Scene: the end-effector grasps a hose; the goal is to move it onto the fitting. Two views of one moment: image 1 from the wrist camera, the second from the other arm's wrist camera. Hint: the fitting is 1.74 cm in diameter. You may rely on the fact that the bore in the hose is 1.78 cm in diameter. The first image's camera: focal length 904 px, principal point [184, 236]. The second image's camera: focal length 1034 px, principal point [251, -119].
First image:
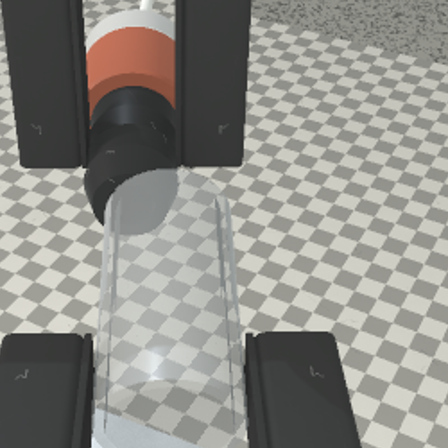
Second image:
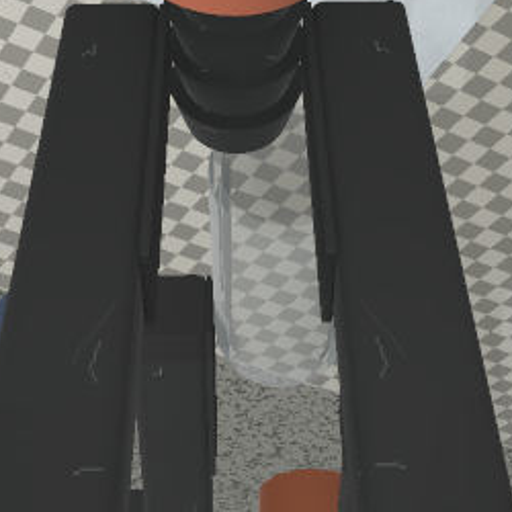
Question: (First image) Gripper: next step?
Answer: Tilt the hose's back end 5.8° to the near side, pivoting on its leading end. Shift the hose 0.007 m left and 0.003 m to the far side. Then slide it straight on.
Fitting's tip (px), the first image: [130, 205]
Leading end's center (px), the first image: [168, 216]
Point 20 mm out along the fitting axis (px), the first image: [126, 280]
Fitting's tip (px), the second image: [236, 113]
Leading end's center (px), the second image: [286, 167]
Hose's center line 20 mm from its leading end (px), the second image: [283, 247]
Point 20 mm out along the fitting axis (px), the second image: [237, 211]
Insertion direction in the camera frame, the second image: [0.00, -0.83, -0.56]
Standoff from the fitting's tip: 0.007 m
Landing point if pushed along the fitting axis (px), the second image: [288, 130]
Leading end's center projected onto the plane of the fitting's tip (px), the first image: [168, 191]
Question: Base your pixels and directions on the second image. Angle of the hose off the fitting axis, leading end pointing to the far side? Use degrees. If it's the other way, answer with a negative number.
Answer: -5.8
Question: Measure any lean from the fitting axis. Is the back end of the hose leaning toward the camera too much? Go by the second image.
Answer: No
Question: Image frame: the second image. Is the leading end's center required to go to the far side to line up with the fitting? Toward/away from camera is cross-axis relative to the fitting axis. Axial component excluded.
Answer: Yes
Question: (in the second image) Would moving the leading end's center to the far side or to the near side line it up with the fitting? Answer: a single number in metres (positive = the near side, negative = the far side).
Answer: -0.003
